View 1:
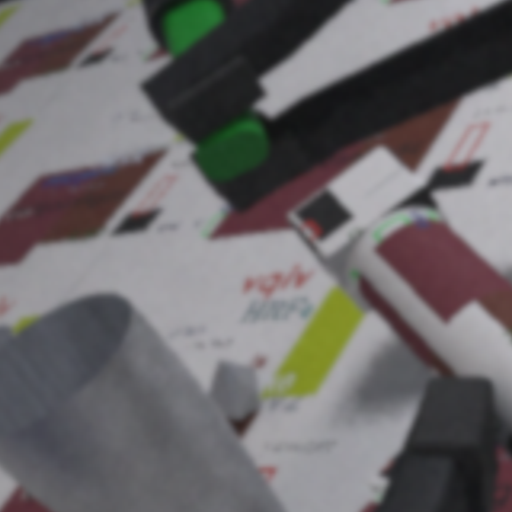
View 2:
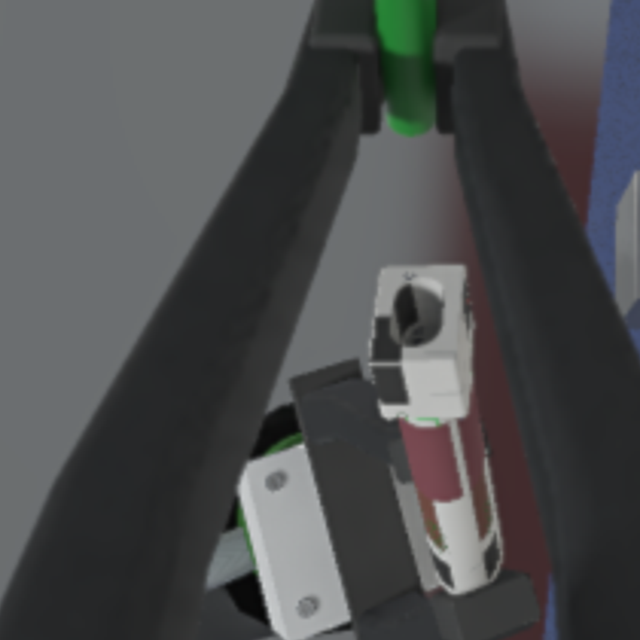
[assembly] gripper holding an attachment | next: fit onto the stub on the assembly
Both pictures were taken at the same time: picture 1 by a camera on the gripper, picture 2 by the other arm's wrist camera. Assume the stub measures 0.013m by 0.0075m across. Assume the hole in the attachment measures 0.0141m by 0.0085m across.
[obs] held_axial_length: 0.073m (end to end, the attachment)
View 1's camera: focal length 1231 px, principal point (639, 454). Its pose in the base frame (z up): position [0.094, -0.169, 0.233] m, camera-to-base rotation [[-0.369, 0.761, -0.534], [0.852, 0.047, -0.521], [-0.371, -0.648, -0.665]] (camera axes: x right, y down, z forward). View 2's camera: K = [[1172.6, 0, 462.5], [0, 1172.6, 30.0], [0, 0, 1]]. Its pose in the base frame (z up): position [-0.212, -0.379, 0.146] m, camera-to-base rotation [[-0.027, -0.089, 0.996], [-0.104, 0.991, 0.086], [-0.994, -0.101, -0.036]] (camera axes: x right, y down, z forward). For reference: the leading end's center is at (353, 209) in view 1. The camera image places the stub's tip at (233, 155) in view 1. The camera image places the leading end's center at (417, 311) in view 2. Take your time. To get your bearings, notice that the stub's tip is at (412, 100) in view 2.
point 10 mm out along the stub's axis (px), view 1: (241, 181)
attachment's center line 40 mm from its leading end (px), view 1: (478, 334)
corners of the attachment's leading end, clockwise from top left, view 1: (284, 216), (382, 143), (418, 203), (326, 273)
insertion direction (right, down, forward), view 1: [-0.37, -0.63, 0.68]
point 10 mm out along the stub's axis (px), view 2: (414, 138)
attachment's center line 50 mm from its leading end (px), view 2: (454, 486)
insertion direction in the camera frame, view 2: [0.00, -0.64, -0.77]
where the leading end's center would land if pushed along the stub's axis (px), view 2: (410, 197)
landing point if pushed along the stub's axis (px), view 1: (314, 115)
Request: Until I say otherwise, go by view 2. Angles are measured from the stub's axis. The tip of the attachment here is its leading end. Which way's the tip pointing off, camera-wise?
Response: Away from the camera.
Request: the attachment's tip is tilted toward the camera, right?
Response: no
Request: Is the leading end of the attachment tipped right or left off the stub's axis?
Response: left
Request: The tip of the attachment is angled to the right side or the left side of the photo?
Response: It is angled to the left side.
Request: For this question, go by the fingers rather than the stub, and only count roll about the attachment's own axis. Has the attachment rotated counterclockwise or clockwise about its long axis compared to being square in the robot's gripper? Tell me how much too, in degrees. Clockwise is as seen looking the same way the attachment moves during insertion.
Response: counterclockwise, 20 degrees
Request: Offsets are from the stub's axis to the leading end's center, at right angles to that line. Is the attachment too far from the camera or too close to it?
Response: Too close to the camera, by 16.5 mm.
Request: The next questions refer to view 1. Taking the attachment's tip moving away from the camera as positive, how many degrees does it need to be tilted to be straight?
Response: 4°
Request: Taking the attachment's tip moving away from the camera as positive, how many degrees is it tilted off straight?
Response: -4°
